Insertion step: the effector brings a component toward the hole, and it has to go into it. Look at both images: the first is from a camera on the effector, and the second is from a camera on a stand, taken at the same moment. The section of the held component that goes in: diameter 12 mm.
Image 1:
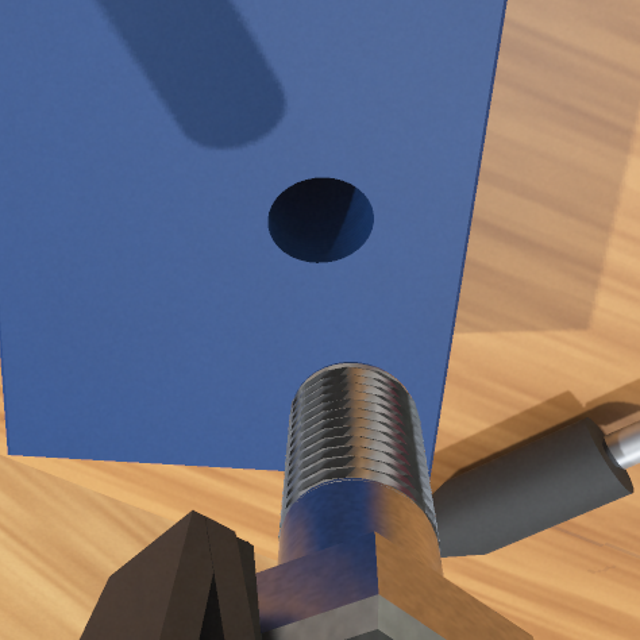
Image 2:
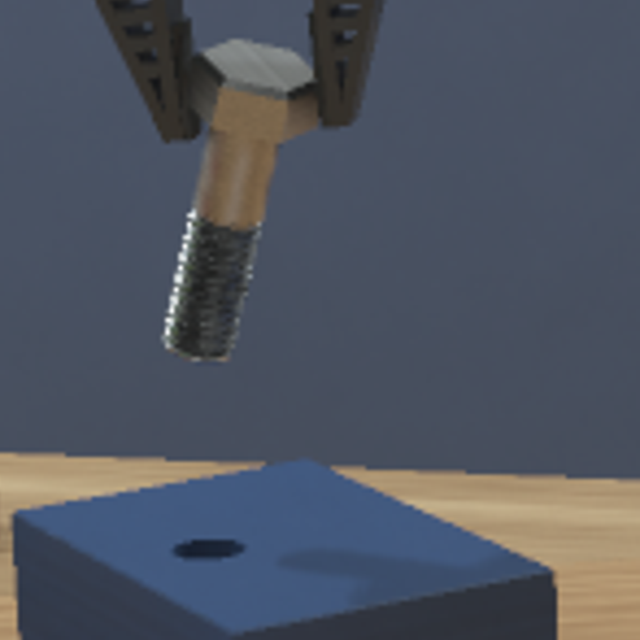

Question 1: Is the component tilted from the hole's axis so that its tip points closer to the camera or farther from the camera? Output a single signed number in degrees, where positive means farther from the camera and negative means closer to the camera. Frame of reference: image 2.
14

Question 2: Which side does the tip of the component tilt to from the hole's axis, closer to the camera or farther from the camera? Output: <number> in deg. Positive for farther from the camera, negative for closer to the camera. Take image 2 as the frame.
14

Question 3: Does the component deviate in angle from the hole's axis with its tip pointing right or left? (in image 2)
left
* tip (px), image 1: (353, 417)
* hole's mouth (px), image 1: (320, 221)
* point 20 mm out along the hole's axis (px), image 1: (337, 326)
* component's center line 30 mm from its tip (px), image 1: (359, 585)
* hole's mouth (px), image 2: (208, 549)
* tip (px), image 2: (197, 347)
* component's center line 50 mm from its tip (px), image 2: (260, 67)
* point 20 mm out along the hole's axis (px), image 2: (202, 430)
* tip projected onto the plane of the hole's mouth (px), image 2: (208, 549)
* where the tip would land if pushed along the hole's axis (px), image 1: (320, 221)

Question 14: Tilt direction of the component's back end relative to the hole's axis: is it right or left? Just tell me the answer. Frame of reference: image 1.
left

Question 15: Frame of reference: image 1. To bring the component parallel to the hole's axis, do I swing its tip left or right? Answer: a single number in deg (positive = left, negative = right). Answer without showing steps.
3
